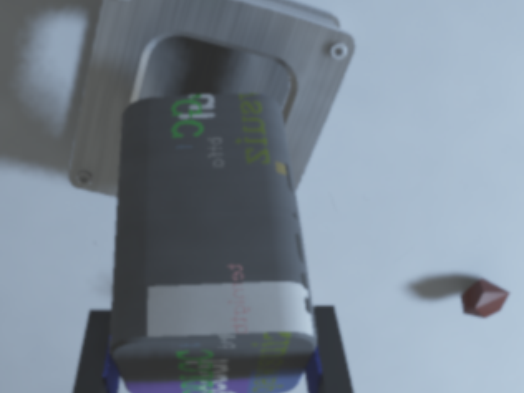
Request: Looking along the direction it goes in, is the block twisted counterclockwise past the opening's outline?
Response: Yes.

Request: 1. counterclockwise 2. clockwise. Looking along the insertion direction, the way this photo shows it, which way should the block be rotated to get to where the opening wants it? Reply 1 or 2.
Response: 2

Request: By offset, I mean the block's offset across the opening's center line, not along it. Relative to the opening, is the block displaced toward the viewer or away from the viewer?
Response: Away from the viewer

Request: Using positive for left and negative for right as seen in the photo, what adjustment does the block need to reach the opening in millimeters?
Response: -1.7 mm

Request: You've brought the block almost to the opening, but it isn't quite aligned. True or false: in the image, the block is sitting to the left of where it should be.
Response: True

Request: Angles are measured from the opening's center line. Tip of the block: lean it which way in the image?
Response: Right

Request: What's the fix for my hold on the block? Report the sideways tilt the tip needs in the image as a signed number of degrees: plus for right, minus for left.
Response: 2°

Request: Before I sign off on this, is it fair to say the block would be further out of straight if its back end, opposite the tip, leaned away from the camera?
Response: Yes

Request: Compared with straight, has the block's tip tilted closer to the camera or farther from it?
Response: Closer to the camera.

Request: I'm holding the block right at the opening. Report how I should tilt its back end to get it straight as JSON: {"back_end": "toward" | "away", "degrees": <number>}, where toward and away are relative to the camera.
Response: {"back_end": "toward", "degrees": 21}
